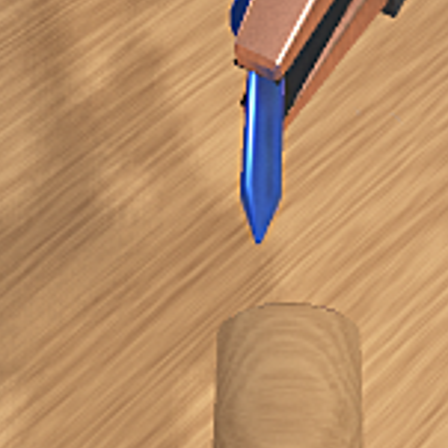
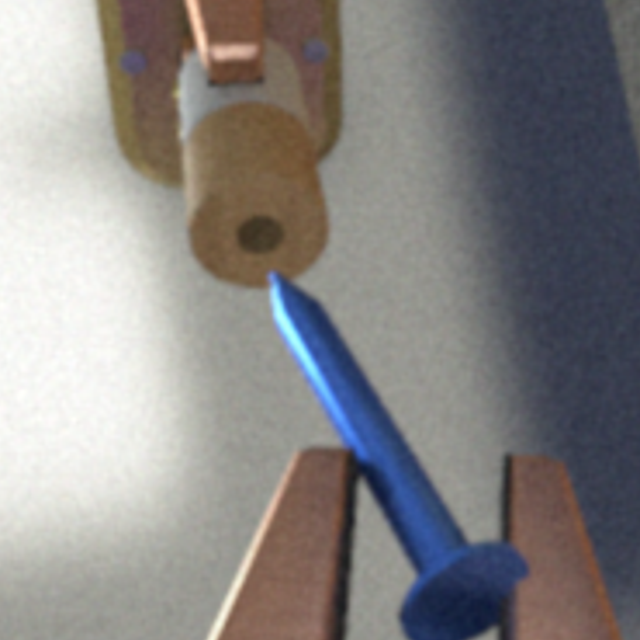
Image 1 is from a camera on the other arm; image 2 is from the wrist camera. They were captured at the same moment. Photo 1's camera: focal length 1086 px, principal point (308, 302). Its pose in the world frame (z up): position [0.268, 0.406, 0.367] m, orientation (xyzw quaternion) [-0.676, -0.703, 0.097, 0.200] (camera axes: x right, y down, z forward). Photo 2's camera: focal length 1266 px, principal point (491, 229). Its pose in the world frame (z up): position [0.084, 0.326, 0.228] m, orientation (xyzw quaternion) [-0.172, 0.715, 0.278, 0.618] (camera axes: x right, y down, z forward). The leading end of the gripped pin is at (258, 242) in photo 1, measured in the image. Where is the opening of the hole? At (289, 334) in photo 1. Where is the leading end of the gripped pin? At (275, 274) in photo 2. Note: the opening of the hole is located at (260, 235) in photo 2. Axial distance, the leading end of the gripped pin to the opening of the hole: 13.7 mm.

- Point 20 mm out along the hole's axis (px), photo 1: (290, 197)
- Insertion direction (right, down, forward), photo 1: [0.00, 0.89, -0.45]
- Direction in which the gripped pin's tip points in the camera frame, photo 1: [0.00, 0.75, -0.66]
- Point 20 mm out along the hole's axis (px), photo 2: (274, 337)
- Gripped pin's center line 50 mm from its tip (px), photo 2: (463, 594)
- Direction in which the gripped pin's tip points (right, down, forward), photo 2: [-0.46, -0.54, 0.71]
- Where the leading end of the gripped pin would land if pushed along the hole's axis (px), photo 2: (265, 207)
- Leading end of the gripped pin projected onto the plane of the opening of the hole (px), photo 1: (256, 337)
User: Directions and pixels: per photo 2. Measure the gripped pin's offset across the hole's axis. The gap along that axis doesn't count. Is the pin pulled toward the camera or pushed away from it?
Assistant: pulled
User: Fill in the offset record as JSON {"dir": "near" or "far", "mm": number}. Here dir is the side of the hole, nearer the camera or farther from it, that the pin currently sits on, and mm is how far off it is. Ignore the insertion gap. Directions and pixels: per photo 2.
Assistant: {"dir": "near", "mm": 4.1}
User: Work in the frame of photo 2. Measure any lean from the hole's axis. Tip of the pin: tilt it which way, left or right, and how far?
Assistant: 14° to the right
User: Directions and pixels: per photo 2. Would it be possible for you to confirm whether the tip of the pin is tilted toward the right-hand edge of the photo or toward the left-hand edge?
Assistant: It is tilted toward the left-hand edge.
